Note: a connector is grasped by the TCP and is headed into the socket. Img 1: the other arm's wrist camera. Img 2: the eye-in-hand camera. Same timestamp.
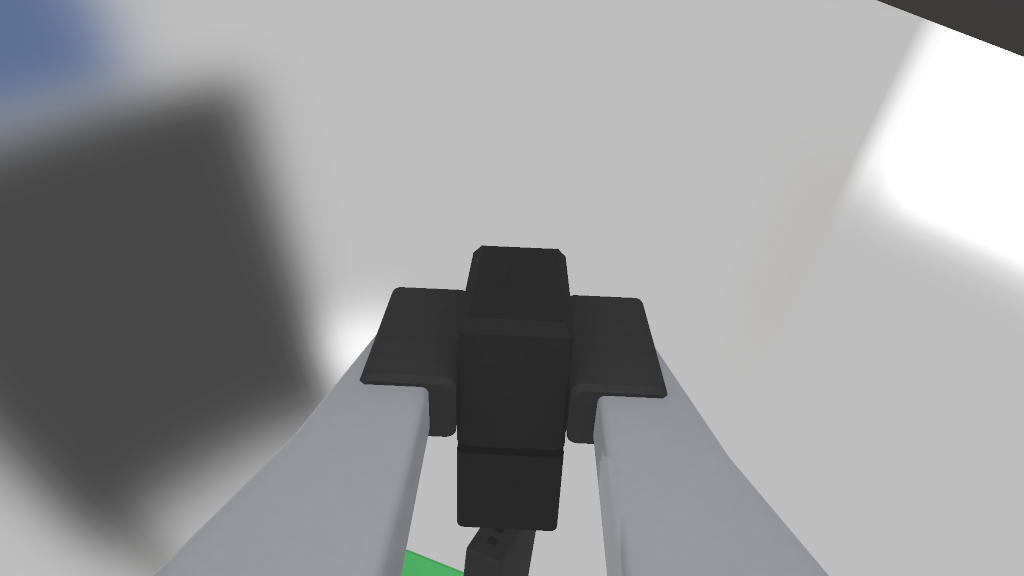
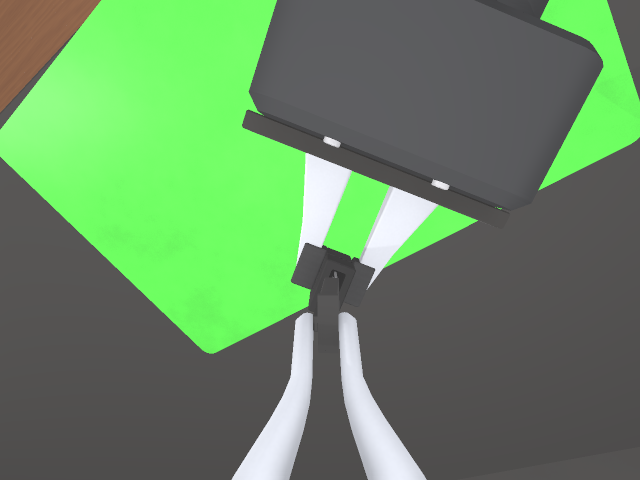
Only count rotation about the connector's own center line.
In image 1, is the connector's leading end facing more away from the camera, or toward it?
Toward
